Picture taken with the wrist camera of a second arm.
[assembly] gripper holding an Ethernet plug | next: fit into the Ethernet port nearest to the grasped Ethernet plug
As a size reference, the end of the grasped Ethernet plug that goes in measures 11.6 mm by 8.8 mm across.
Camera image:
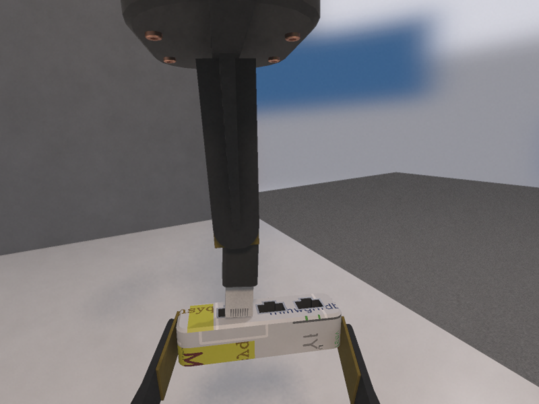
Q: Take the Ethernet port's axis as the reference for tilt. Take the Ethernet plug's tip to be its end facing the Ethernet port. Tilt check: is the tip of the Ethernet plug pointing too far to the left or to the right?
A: left

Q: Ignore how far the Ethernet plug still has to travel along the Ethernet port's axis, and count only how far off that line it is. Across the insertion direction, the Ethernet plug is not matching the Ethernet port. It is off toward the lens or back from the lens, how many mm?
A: Toward the lens, 3 mm.

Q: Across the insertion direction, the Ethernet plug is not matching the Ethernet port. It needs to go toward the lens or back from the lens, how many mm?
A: Back from the lens, 3 mm.

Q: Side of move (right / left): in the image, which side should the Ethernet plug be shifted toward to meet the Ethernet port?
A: Left
